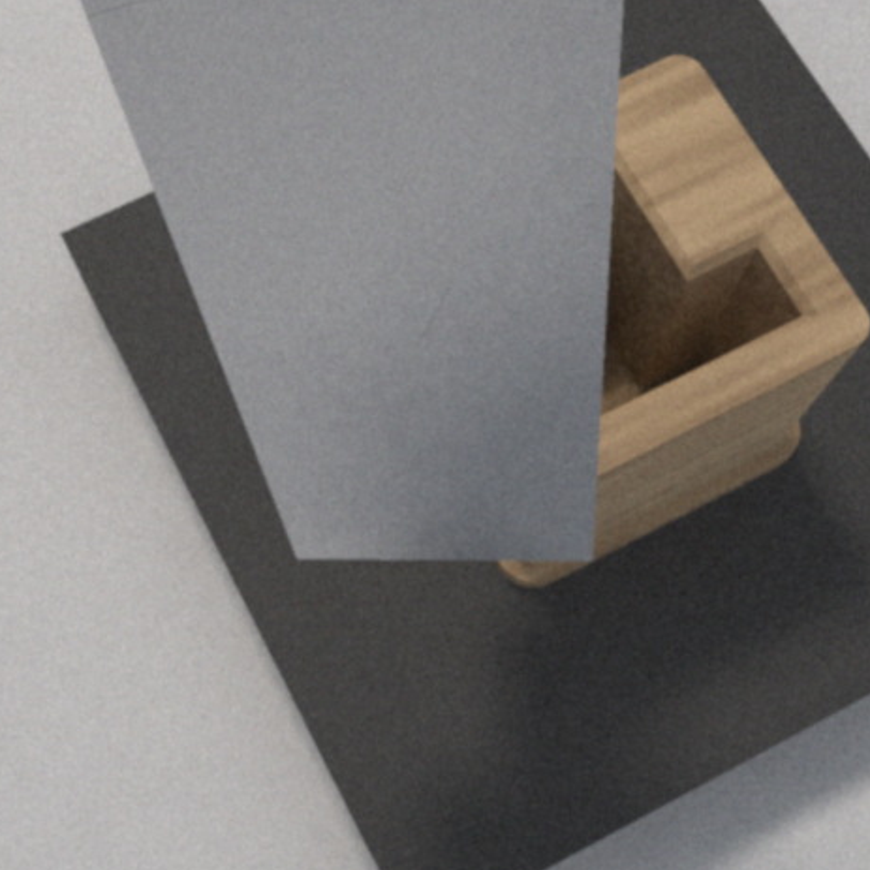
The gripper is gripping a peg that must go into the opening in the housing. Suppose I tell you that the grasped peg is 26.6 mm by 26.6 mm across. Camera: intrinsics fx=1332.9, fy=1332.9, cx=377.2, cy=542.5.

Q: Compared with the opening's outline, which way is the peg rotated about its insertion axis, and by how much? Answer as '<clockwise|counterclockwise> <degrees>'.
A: clockwise 30
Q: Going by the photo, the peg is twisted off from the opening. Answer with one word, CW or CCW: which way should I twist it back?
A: CCW
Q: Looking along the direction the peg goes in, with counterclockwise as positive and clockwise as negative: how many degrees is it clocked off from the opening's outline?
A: -30°
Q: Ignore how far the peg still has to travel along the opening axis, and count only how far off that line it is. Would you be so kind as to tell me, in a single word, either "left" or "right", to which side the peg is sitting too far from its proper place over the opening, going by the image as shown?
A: left
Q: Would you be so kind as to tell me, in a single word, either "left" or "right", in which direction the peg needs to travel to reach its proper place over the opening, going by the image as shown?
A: right
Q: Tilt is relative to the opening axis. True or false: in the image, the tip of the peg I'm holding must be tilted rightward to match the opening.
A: False
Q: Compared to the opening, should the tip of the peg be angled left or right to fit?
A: Left.
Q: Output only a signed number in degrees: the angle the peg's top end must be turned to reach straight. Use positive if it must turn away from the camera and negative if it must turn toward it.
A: -9
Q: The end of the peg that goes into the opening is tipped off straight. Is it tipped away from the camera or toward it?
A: toward
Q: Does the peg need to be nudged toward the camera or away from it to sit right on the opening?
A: Away from it
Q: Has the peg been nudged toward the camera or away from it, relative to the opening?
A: Toward it
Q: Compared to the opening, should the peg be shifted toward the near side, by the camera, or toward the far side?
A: Toward the far side, 26.1 mm.
